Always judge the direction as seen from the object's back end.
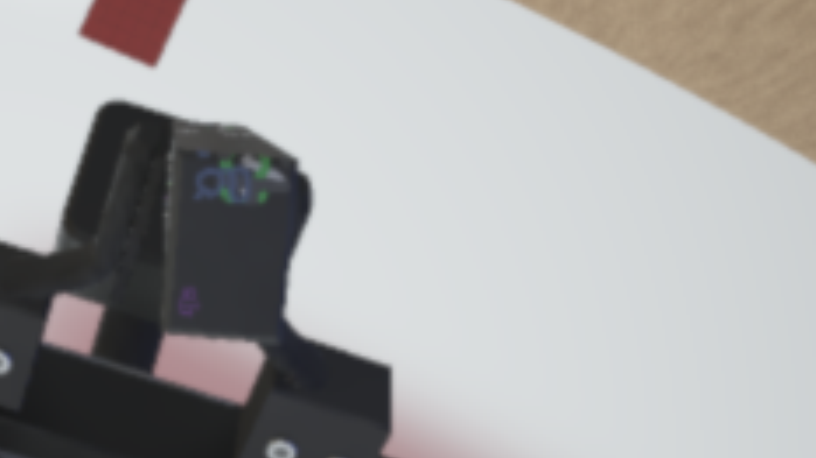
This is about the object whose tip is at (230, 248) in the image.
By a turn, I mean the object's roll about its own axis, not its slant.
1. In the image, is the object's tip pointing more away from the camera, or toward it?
Toward
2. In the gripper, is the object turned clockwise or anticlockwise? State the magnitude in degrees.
Clockwise, 13°
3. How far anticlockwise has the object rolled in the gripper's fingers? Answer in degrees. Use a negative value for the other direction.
-13
